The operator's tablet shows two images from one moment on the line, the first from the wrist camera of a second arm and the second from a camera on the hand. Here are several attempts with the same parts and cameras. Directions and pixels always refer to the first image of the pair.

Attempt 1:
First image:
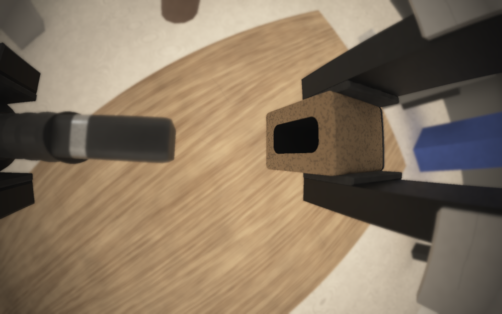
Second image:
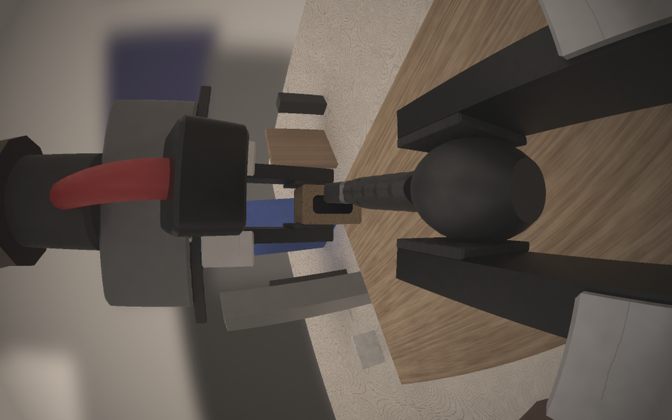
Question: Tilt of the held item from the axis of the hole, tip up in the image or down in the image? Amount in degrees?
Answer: Down, 2 degrees
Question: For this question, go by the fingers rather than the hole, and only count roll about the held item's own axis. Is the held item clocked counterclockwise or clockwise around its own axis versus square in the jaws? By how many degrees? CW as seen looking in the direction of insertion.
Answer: 0 degrees
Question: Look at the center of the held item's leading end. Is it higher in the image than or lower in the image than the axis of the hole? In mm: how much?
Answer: Lower, 2.5 mm
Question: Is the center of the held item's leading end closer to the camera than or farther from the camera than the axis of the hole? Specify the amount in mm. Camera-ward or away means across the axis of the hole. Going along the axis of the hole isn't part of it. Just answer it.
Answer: Closer, 6.1 mm
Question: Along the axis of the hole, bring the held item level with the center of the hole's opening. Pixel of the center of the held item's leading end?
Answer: (305, 146)

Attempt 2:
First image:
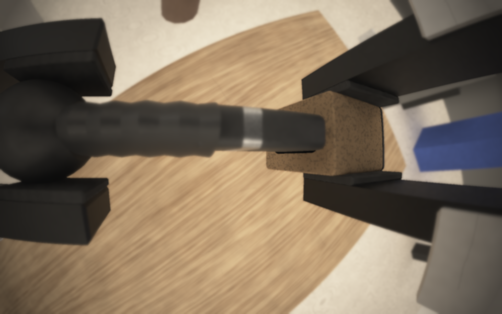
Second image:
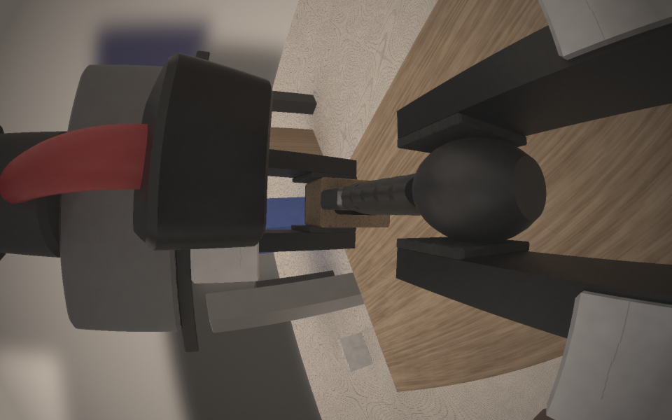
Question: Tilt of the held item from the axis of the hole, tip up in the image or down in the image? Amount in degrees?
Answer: Up, 1 degree
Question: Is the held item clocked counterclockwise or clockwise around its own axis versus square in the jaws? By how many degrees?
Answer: 0 degrees
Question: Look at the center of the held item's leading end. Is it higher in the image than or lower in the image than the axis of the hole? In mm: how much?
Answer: Higher, 0.5 mm
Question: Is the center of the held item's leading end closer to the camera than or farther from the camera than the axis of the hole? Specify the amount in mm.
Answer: Closer, 8.8 mm
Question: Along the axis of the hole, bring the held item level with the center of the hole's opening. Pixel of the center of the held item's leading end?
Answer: (312, 136)

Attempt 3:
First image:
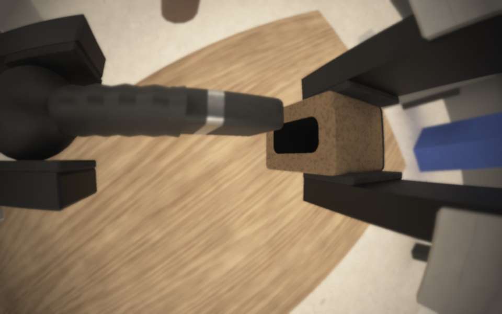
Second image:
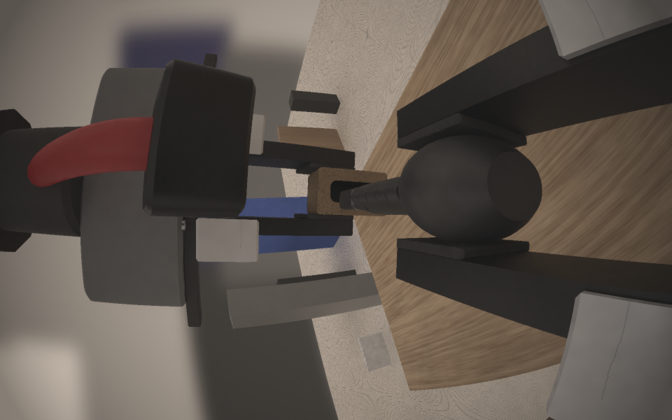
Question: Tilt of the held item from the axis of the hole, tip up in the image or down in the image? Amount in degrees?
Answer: 0 degrees
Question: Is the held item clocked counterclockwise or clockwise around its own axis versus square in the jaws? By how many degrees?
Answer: 0 degrees
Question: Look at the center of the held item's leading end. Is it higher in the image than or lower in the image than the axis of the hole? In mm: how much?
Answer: Higher, 4.2 mm
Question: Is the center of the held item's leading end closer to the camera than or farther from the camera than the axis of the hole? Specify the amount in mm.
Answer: Farther, 0.7 mm
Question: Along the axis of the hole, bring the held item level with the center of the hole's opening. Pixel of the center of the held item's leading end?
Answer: (292, 122)
